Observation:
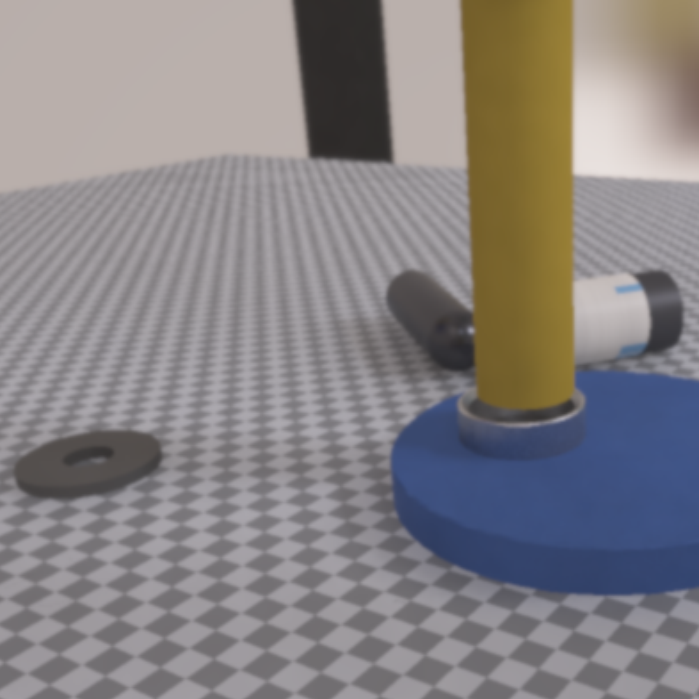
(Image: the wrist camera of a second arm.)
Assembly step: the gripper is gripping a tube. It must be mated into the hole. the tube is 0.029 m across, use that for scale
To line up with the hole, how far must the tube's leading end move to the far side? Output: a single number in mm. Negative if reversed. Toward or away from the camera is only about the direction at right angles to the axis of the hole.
-0.3
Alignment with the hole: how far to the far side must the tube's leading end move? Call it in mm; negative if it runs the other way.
-0.3
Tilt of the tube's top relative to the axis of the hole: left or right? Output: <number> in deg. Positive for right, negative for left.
0
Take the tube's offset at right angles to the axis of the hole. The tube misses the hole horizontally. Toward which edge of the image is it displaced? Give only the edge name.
right
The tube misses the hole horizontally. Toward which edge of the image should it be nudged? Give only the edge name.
left
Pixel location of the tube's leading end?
(525, 391)
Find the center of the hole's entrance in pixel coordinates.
(521, 399)
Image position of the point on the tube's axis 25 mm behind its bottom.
(523, 309)
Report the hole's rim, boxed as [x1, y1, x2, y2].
[468, 381, 574, 420]
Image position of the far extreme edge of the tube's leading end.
(524, 374)
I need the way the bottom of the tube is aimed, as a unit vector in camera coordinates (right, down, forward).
[0.03, 0.92, 0.39]
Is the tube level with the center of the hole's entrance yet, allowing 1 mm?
no
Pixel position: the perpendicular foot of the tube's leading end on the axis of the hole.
(521, 391)
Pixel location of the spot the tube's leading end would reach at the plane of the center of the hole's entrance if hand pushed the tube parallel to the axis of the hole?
(525, 399)
